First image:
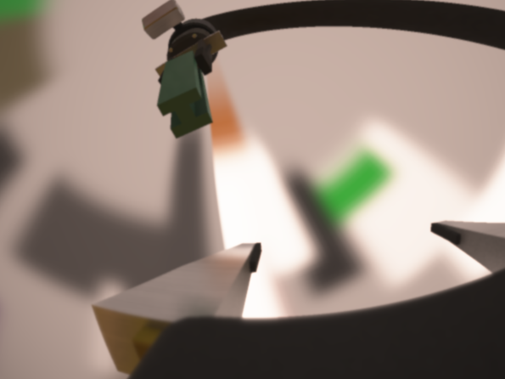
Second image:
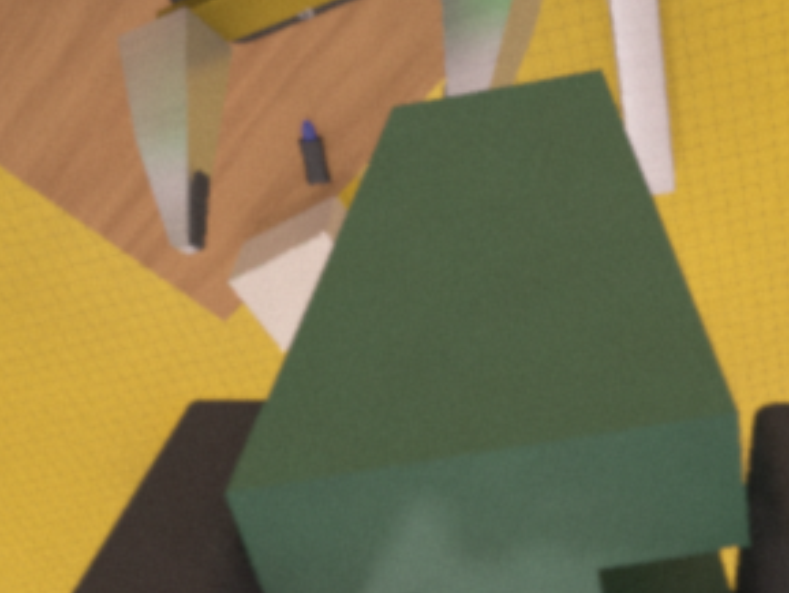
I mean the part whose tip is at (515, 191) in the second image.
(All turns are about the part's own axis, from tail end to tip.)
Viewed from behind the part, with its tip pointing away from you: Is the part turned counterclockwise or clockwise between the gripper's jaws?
counterclockwise
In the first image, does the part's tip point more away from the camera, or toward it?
toward
